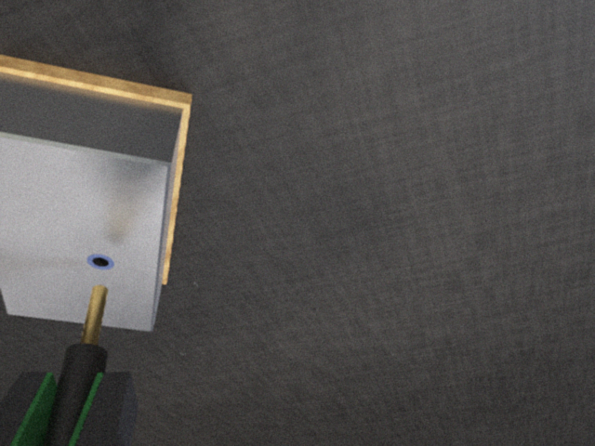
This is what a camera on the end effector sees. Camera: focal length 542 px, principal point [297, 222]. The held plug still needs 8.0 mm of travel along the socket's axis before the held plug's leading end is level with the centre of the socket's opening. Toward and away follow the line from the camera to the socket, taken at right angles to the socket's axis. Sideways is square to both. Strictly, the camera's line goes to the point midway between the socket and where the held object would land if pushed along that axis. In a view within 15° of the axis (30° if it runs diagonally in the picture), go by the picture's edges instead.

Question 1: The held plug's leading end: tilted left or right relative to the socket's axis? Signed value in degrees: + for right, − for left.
-3

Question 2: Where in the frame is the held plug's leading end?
[100, 287]

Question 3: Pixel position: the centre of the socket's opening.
[100, 262]

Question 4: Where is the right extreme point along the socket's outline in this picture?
[108, 263]

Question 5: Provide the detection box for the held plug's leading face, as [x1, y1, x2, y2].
[95, 284, 106, 290]

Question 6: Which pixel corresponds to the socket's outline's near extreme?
[101, 257]

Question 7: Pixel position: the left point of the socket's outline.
[92, 260]

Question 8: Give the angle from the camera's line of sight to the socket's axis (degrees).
56°

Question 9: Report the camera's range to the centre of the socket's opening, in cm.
15.3 cm

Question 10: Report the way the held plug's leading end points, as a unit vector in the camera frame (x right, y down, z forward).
[-0.05, -0.77, 0.63]

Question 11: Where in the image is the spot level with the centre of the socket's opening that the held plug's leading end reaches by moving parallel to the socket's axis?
[107, 262]

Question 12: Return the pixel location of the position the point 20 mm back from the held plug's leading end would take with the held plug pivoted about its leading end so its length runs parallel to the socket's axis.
[80, 360]

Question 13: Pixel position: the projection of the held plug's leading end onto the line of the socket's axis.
[93, 287]
